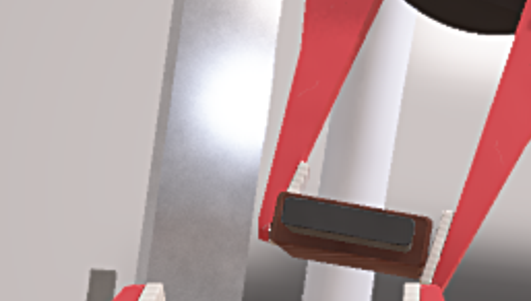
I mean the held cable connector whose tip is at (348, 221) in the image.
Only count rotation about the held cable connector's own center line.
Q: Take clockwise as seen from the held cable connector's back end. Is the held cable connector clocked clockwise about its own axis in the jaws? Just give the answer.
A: Yes
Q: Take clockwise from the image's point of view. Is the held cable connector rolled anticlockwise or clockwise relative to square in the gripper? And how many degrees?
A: Anticlockwise, 9 degrees
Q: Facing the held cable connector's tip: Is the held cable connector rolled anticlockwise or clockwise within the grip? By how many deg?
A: Anticlockwise, 9 degrees
